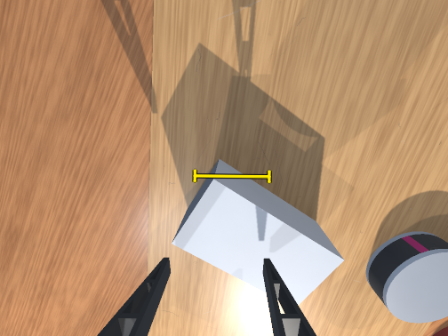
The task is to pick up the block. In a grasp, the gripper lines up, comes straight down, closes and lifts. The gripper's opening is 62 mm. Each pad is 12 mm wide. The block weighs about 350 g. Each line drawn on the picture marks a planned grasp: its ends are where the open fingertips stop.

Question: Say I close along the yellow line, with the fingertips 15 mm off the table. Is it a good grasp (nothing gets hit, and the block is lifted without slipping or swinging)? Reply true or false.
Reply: false
